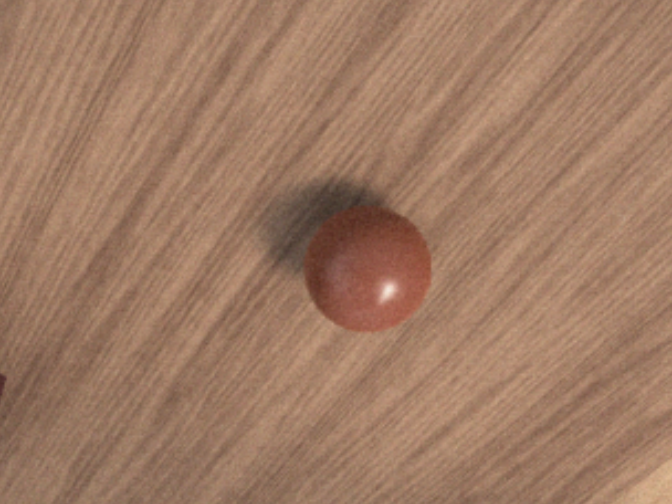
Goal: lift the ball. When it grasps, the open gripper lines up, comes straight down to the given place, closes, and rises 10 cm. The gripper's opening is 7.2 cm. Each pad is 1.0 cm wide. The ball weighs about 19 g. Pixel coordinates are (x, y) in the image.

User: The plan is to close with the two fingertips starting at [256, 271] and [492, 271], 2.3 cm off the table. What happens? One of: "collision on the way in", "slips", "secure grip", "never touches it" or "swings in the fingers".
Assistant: secure grip
